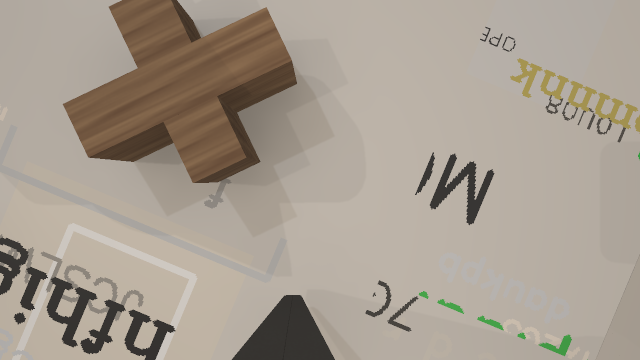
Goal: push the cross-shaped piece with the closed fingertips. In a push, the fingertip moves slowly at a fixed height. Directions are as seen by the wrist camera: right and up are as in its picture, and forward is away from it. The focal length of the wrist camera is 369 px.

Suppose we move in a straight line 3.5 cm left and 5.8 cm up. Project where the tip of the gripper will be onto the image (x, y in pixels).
(199, 145)

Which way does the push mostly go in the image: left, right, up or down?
up

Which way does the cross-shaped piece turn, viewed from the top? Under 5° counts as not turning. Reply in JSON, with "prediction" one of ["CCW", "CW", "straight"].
{"prediction": "CW"}

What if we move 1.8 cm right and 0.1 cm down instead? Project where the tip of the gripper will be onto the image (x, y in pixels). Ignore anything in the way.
(340, 301)

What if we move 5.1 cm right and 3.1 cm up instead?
(428, 217)

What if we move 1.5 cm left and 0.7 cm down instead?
(253, 318)

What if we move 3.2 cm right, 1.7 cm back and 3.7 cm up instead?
(386, 204)

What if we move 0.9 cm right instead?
(316, 298)
